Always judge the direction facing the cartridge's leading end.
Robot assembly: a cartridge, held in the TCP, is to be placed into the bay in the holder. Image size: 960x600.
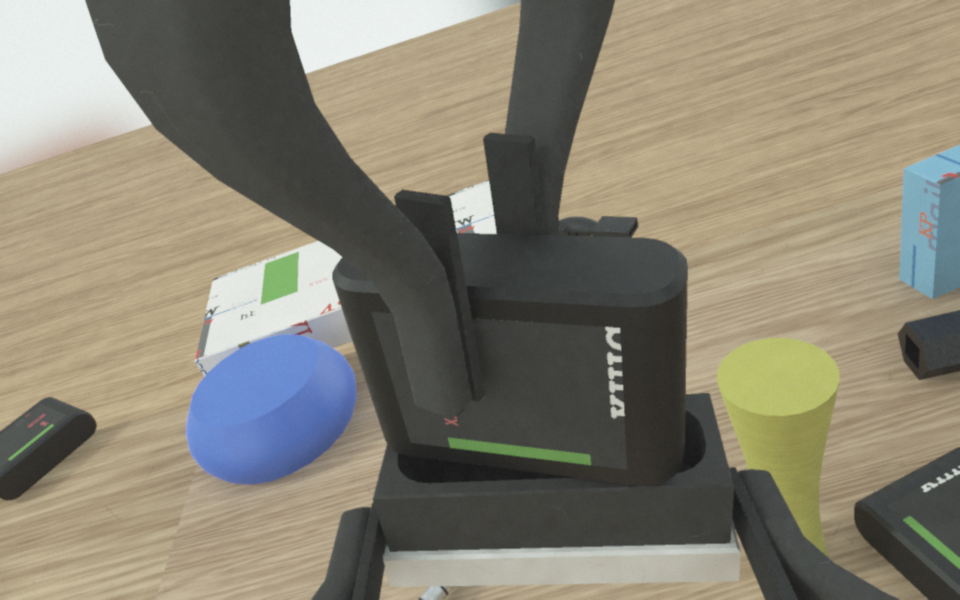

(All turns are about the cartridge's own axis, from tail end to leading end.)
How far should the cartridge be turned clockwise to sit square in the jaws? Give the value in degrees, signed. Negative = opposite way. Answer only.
-16
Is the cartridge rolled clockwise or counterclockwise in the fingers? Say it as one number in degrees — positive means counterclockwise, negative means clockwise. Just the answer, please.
-16
